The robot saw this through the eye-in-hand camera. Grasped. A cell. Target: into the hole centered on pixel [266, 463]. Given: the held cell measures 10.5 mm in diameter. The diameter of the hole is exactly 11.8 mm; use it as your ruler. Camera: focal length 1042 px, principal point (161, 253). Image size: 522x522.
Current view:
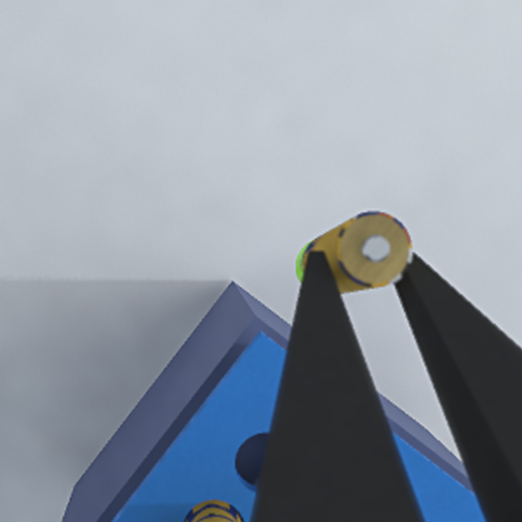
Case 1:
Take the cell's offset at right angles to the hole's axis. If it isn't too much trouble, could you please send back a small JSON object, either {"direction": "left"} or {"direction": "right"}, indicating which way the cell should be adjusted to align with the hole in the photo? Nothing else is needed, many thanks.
{"direction": "left"}

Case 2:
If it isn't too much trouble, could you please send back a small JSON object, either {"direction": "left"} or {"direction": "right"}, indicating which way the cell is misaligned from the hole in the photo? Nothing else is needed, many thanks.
{"direction": "right"}

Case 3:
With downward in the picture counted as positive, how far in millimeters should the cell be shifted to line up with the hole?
+37.3 mm

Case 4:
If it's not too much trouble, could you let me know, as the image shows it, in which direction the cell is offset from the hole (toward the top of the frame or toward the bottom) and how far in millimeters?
Toward the top of the frame, 37.3 mm

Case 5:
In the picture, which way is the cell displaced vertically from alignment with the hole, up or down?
Up

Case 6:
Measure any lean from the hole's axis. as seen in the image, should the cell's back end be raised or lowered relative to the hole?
it should be lowered.

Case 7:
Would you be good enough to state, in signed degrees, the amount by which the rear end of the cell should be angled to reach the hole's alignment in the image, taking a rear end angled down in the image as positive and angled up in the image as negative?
+7°

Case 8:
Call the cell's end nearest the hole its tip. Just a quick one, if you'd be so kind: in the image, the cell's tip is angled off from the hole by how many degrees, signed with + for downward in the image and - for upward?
+7°
